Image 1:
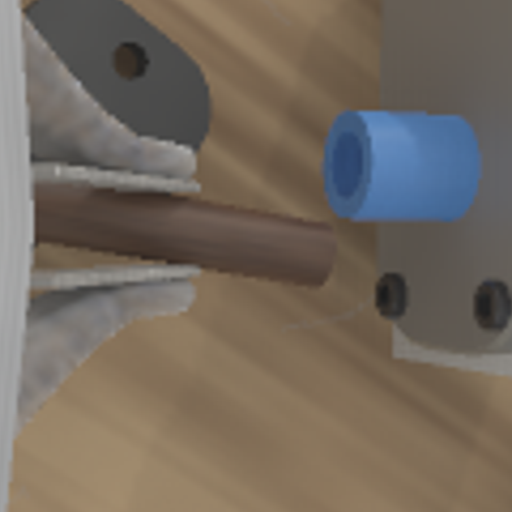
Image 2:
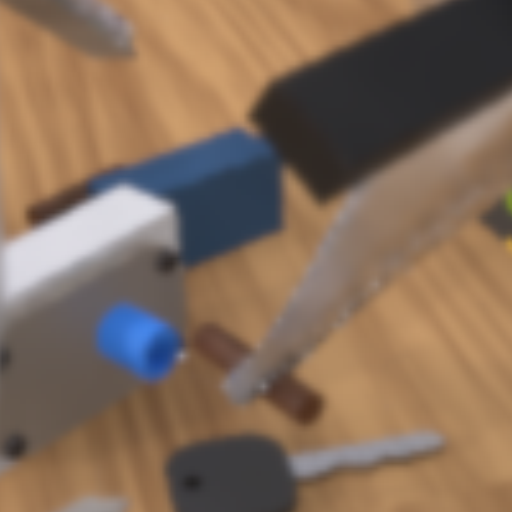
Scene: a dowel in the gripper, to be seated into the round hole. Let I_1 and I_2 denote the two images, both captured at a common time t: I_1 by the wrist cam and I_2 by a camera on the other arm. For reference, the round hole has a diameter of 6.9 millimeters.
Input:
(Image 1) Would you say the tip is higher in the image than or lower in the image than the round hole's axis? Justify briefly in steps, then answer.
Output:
Tip at (320, 255), round hole at (346, 164)
Gap along the axis ≈ 2.9 mm
Pushed straight in, it lands at (346, 255)
Its miss has a component of 91.7 px toward the bottom of the picture
Scale that way ≈ 9.9 px/mm
Offset = 91.7 / 9.9 = 9.3 mm
So: Lower
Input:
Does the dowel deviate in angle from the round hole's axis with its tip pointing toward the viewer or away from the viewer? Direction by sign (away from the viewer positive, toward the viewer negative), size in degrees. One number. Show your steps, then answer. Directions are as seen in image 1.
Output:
If it were straight, the dowel would be seen about 64° from end-on
It's seen about 63° from end-on
Its tail end leans 64 - 63 = 1° toward the viewer, so its tip points away from the viewer
So: 1
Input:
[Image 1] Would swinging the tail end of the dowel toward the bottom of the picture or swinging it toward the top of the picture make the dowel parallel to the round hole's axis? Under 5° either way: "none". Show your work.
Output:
Tip at (320, 255)
20 mm back along its center line: (134, 222)
If it were straight, that would be at (131, 253)
The difference has a component of 30.7 px toward the top of the picture
At about 10.56 px/mm, that's 30.7 / 10.56 = 2.9 mm
Its tail end leans asin(2.9 / 20) = 8° that way, so its tip points toward the bottom of the picture
So: Down
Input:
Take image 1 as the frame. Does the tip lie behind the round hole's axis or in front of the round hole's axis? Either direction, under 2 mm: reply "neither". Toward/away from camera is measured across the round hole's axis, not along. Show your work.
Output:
Image 1: tip at (320, 255), round hole at (346, 164)
Image 2: tip at (205, 337), round hole at (160, 354)
Let g be the gap along the axis, d the offset away from image 1's camera, and s the offset downward in image 1
s ≈ 9.3 mm
In image 1 it looks 2.3 mm out along the axis: 0.89 g + 0.46 d - 0.02 s = 2.3
In image 2 it looks -7.1 mm across the axis (down is positive): 0.68 d - 0.73 s = -7.1
Solving: g = 3.0 mm, d = -0.5 mm
So: neither
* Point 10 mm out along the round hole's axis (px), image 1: (256, 160)
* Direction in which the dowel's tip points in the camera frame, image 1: [0.89, 0.15, 0.44]
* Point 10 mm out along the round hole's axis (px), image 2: (197, 374)
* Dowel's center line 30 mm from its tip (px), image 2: (307, 407)
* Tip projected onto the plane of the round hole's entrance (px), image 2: (195, 331)
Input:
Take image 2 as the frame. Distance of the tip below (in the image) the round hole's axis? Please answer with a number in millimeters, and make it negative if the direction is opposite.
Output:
-6.9
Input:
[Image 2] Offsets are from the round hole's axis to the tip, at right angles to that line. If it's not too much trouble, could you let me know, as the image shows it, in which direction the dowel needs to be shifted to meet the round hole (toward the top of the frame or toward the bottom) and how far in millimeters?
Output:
Toward the bottom of the frame, 6.9 mm
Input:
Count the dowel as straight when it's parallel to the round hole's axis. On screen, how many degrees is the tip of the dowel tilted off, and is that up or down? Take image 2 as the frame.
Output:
6°, up
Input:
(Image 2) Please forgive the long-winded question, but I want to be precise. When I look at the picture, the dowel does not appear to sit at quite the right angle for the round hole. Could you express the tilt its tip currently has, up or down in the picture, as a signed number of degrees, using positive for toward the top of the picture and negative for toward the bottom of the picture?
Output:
+6°
